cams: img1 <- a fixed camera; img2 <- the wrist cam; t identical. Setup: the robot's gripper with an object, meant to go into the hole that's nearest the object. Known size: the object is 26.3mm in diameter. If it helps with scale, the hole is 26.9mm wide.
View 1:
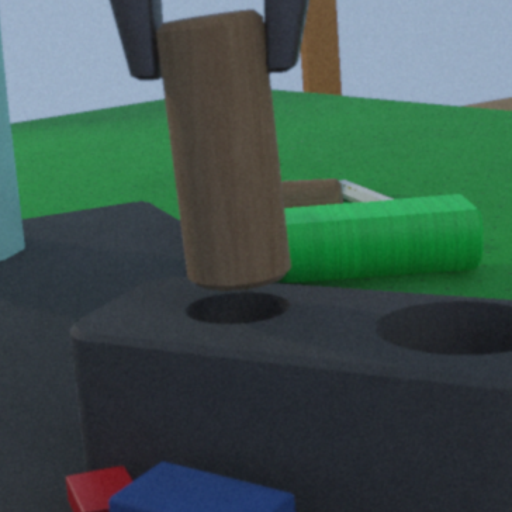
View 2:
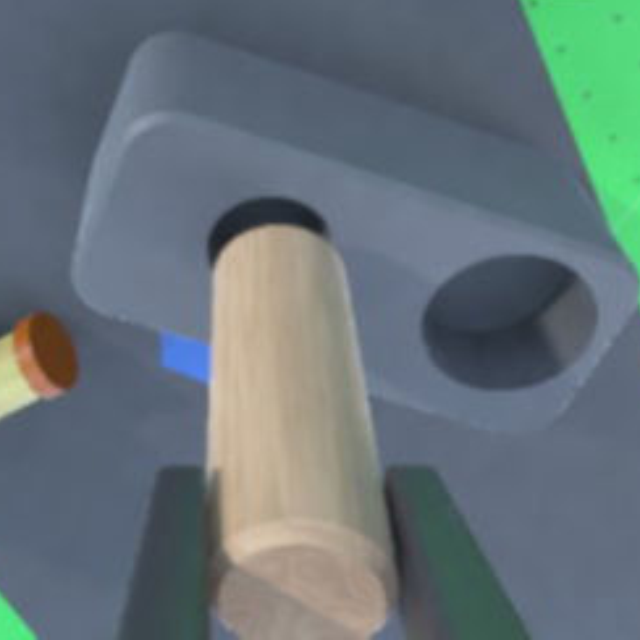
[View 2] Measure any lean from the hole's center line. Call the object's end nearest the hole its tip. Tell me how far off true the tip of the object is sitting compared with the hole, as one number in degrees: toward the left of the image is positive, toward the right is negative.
-2°
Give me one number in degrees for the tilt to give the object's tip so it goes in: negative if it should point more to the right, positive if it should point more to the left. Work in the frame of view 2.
+2°
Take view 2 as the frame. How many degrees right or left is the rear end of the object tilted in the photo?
2° left.
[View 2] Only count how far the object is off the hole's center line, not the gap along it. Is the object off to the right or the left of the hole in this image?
The right
